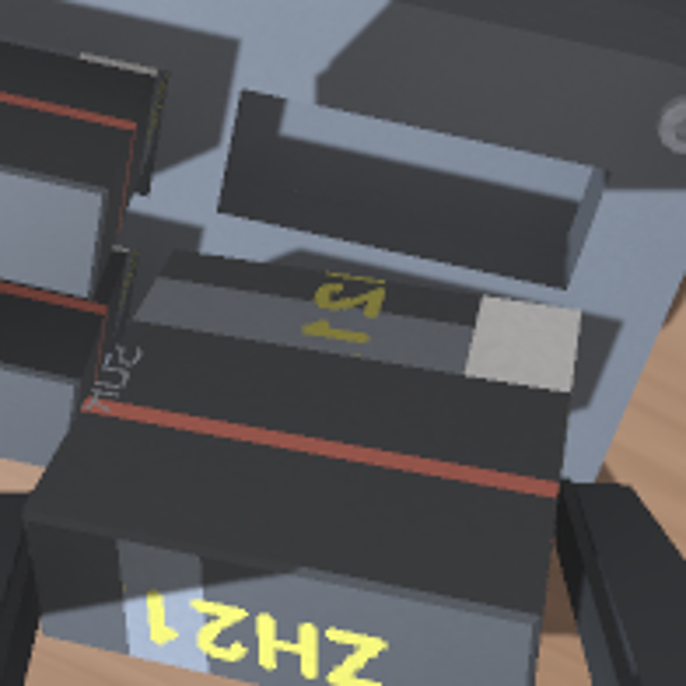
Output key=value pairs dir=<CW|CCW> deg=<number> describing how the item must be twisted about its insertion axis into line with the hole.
dir=CW deg=12

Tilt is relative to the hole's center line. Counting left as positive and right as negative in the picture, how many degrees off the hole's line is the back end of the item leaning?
9°

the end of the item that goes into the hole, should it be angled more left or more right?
left

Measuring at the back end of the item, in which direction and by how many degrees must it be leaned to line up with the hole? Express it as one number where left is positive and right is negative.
-9°

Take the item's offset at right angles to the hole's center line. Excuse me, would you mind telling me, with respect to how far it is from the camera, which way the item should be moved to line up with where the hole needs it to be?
Farther from the camera

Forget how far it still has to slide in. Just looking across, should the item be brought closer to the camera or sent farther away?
farther away

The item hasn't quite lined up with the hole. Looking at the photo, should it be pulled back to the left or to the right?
It should be pulled back to the right.

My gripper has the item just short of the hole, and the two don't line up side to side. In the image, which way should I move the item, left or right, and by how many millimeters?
Right, 2 mm

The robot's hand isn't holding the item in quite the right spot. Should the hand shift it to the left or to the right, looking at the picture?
It should shift it to the right.
